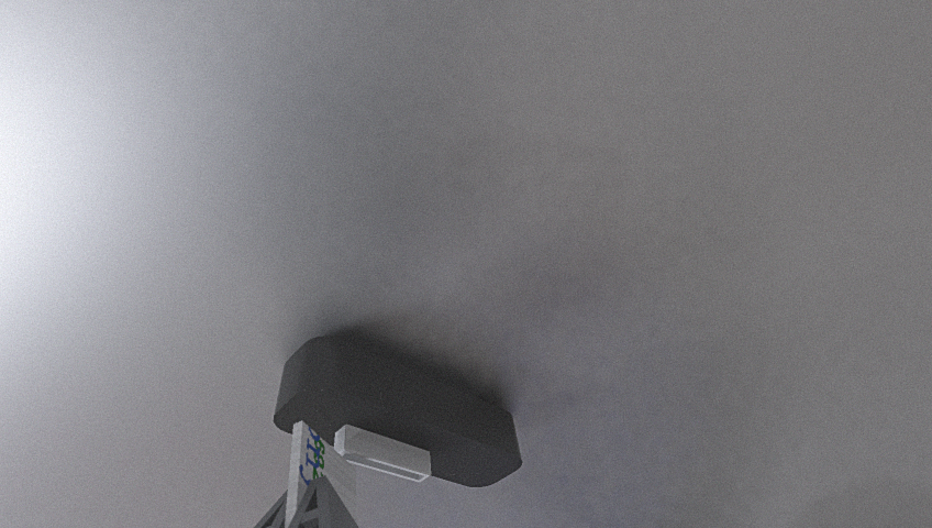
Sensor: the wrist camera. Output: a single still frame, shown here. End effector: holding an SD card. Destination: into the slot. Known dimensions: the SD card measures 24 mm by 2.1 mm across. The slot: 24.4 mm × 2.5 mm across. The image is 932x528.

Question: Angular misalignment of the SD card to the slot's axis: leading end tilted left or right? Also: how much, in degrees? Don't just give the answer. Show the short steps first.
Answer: Leading end at (326, 447)
10 mm back along its center line: (325, 489)
If it were straight, that would be at (322, 491)
The difference has a component of 3.4 px right
At about 4.88 px/mm, that's 3.4 / 4.88 = 0.7 mm
Its rear end leans asin(0.7 / 10) = 4° that way, so its leading end points left
Answer: Left, 4 degrees
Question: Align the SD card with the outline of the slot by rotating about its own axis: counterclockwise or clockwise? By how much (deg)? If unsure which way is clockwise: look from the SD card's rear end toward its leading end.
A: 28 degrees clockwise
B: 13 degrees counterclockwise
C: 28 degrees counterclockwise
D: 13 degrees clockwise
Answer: C
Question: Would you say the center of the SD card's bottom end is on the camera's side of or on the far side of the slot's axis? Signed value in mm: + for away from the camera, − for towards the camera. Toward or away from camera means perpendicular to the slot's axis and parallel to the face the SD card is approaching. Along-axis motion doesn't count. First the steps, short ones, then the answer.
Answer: Leading end at (326, 447), slot at (384, 467)
Gap along the axis ≈ 1.3 mm
Pushed straight in, it lands at (327, 441)
Its miss has a component of 27.2 px towards the camera
Scale that way ≈ 2.1 px/mm
Offset = 27.2 / 2.1 = 13.0 mm
Answer: -13.0
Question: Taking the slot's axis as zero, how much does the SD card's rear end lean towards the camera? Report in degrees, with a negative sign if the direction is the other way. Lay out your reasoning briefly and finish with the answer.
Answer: Leading end at (326, 447)
10 mm back along its center line: (325, 489)
If it were straight, that would be at (322, 491)
The difference has a component of 1.1 px towards the camera
At about 2.17 px/mm, that's 1.1 / 2.17 = 0.5 mm
Its rear end leans asin(0.5 / 10) = 3° that way, so its leading end points away from the camera
Answer: 3
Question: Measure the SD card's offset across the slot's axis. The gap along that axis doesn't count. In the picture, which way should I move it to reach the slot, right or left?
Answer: right
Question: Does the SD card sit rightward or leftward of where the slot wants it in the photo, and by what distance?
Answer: Leftward, 13.8 mm
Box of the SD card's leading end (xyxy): [293, 420, 355, 470]
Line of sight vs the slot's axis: 63 degrees
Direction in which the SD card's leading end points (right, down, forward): [-0.20, -0.61, 0.76]
